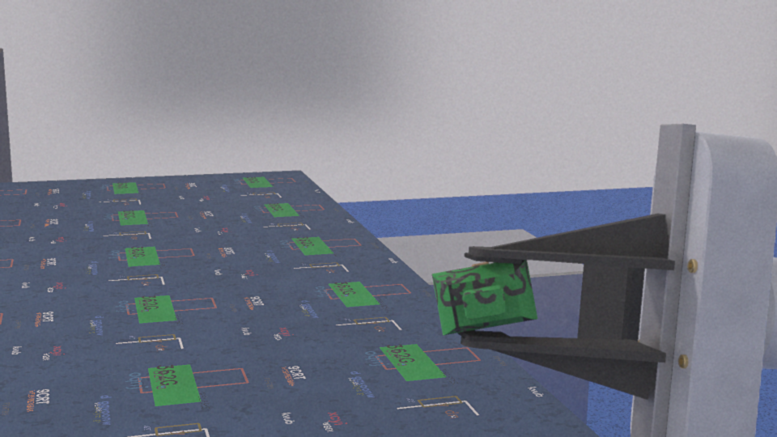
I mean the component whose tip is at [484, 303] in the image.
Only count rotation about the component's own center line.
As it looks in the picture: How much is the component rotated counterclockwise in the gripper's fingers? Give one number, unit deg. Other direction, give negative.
15.3
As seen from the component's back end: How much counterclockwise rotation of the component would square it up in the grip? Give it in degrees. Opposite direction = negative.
15.3
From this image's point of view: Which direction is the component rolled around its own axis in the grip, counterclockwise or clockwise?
Counterclockwise
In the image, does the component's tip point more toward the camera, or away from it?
Toward
